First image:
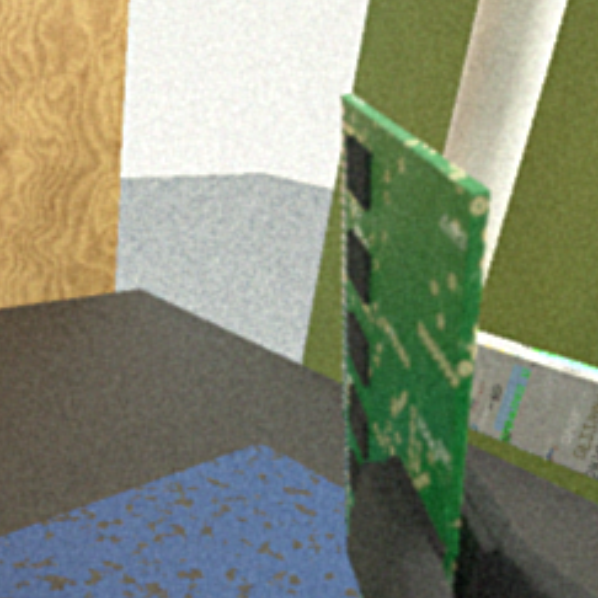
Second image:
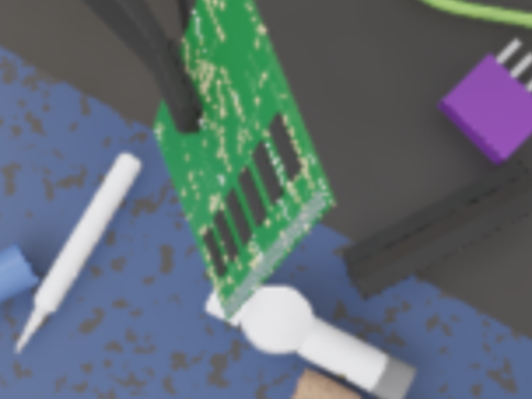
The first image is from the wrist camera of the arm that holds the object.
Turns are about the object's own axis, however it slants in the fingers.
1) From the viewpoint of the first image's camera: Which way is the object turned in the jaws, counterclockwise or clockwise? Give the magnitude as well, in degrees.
counterclockwise, 8.7 degrees
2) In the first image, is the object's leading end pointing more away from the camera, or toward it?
away
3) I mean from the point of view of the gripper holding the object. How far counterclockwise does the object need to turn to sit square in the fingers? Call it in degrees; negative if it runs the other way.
-8.7
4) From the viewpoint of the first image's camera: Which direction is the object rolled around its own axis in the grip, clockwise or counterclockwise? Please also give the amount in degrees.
counterclockwise, 8.7 degrees
